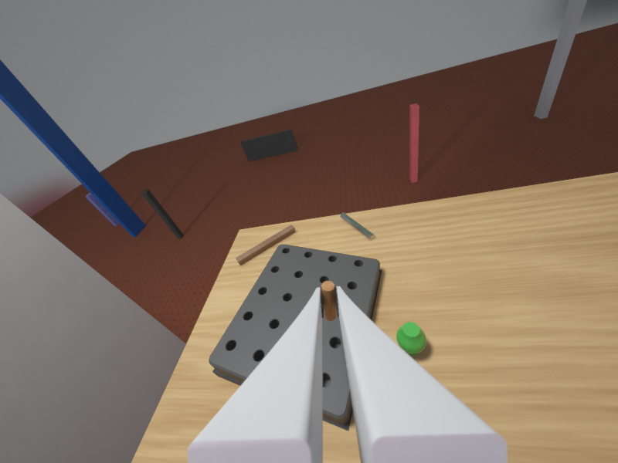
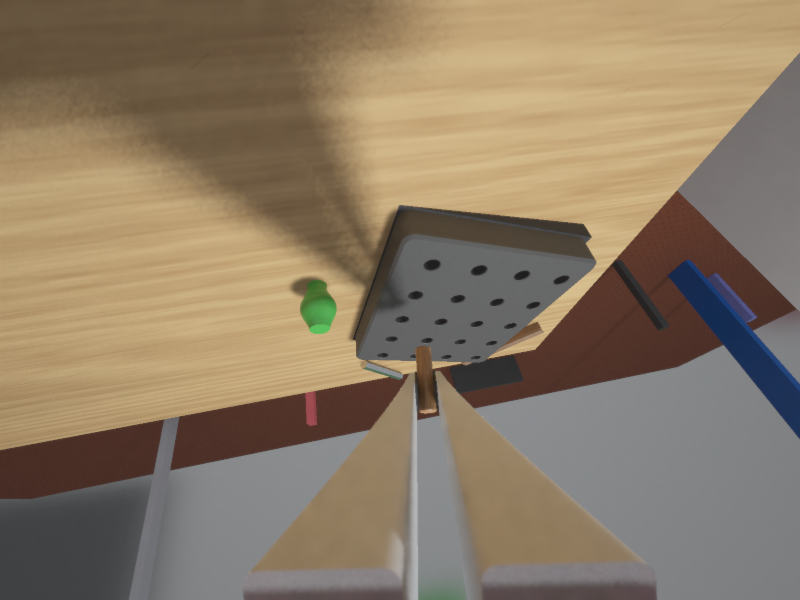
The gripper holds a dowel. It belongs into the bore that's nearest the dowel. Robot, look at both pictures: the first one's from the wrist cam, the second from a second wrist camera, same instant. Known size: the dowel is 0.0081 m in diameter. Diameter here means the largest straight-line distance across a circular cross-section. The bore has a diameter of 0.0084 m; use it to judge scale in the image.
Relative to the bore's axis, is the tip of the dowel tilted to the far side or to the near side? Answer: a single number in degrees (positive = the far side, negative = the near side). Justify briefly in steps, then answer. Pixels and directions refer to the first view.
If it were straight, the dowel would be seen about 29° from end-on
It's seen about 34° from end-on
Its tail end leans 34 - 29 = 5° to the far side, so its tip points to the near side
=> -5

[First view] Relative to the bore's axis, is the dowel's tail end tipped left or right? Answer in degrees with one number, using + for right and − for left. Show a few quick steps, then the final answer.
Tip at (330,316)
30 mm back along its center line: (328,287)
If it were straight, that would be at (325,290)
The difference has a component of 4.0 px right
At about 1.64 px/mm, that's 4.0 / 1.64 = 2.4 mm
Its tail end leans asin(2.4 / 30) = 5° that way, so its tip points left
=> 5

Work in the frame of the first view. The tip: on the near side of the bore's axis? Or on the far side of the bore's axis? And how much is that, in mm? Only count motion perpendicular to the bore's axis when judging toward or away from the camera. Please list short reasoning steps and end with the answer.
The first view: tip at (330,316), bore at (335,342)
The second view: tip at (423,348), bore at (415,296)
Let g be the gap along the axis, d the offset away from the first view's camera, and s the offset to the right in the first view
s ≈ 0.7 mm
In the first view it looks 16.6 mm out along the axis: 0.41 g + 0.91 d = 16.6
In the second view it looks 27.5 mm out along the axis: 0.83 g + 0.56 d + 0.05 s = 27.5
Solving: g = 29.9 mm, d = 4.8 mm
=> Far side, 4.8 mm
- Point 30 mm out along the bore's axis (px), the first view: (330,322)
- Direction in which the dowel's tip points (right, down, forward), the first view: [0.10, 0.79, 0.60]
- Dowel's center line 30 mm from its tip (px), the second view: (427,407)
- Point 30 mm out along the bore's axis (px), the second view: (422,344)
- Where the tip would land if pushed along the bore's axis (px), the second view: (415,300)
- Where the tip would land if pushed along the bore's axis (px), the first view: (334,335)

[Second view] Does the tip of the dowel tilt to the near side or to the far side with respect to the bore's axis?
Near side

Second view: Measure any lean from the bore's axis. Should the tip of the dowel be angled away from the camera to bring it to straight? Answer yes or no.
yes
